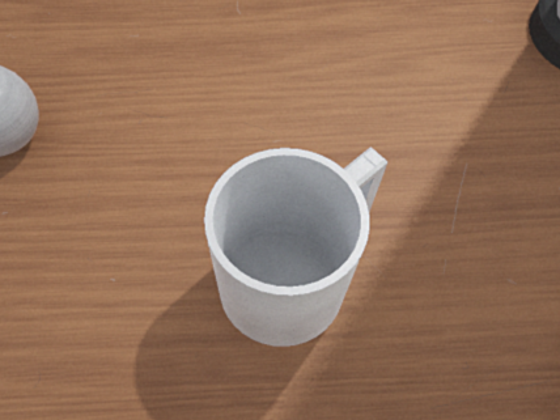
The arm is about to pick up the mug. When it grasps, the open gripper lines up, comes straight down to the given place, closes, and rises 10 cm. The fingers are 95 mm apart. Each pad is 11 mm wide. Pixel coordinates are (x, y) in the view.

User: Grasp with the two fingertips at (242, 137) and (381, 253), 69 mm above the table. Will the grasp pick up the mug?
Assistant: Yes
